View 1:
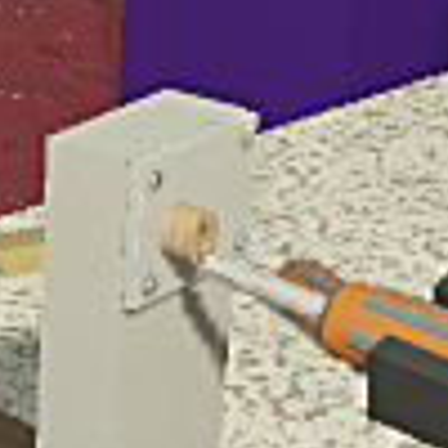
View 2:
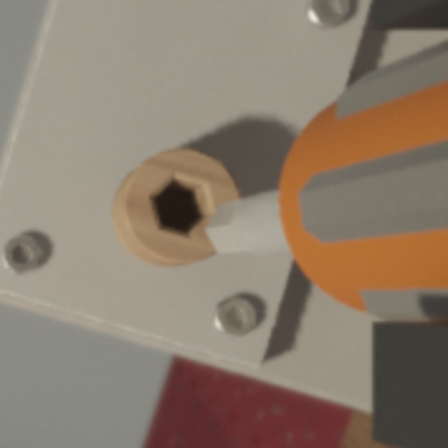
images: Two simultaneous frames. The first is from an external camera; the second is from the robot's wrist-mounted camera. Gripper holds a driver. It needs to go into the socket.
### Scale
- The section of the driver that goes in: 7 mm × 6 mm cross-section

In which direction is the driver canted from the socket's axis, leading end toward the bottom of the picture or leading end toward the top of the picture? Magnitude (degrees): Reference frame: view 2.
1.2° up
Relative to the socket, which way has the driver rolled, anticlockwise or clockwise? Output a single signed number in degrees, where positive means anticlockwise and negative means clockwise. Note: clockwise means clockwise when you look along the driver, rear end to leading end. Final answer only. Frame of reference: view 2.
16.8
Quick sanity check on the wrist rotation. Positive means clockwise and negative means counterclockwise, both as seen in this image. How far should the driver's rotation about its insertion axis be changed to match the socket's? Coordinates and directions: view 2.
16.8°
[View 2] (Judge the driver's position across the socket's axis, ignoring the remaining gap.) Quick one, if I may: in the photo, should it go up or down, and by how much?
Up, 3.3 mm
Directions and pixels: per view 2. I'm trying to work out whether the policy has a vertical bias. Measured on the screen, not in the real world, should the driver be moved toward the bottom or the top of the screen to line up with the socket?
Top
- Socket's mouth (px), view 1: (204, 238)
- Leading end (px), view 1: (207, 264)
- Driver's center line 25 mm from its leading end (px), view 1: (288, 296)
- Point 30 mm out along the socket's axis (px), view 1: (302, 266)
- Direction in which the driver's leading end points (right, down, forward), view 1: [-0.77, -0.37, 0.52]
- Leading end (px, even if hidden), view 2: (231, 229)
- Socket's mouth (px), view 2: (182, 205)
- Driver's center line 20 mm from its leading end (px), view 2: (296, 217)
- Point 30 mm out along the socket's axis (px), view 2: (245, 175)
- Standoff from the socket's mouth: 0.26 cm
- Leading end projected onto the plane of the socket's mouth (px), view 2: (226, 231)
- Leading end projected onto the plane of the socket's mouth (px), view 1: (199, 262)
